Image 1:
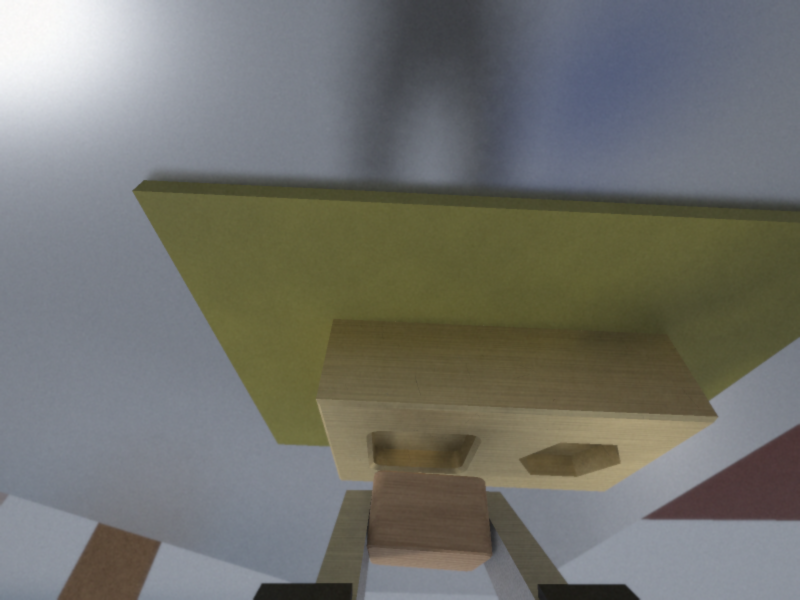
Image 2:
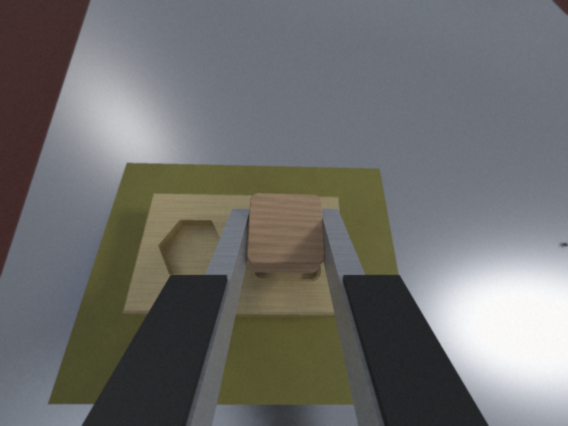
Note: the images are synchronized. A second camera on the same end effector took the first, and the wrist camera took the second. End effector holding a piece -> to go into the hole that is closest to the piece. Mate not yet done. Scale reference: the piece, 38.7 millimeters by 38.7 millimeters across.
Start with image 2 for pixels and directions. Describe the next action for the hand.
Shift the piece 1.9 mm to the right. Then push it straight in.
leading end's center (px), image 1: (425, 489)
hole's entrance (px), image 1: (420, 454)
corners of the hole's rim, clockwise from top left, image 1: (370, 432), (478, 437), (461, 473), (373, 469)
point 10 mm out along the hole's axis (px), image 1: (420, 481)
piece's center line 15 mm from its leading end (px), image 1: (425, 536)
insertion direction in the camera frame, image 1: [0.03, -0.74, 0.68]
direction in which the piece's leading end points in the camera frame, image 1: [0.06, -0.73, 0.68]
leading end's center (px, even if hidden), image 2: (284, 240)
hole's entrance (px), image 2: (286, 247)
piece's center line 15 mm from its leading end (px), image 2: (285, 231)
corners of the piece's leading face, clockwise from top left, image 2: (254, 211), (313, 212), (316, 272), (250, 271)
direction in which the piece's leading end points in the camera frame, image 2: [-0.06, 0.40, 0.91]
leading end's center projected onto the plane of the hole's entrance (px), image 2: (283, 247)
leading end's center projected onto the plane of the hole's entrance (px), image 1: (425, 455)
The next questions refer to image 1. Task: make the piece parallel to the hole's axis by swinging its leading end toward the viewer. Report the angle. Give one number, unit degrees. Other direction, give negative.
0
